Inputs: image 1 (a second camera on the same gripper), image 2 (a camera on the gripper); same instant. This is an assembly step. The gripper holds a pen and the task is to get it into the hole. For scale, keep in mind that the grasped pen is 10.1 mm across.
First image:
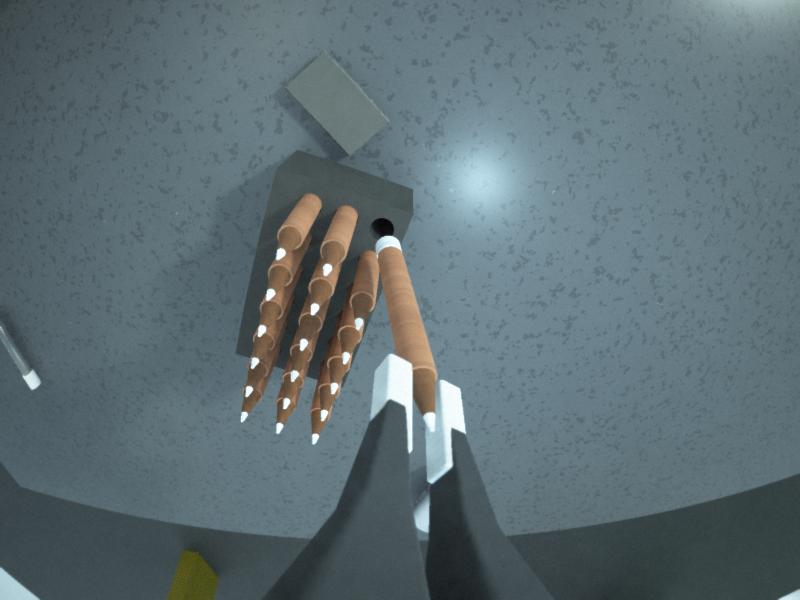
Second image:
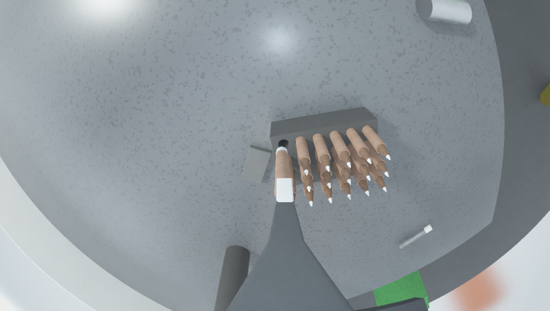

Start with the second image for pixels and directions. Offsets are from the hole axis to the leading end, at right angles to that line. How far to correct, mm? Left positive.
-2 mm
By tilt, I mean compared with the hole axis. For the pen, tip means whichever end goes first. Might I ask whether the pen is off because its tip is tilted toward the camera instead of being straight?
No
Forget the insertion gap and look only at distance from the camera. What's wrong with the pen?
Too close to the camera.
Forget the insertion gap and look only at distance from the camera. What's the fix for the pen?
Move it away from the camera.
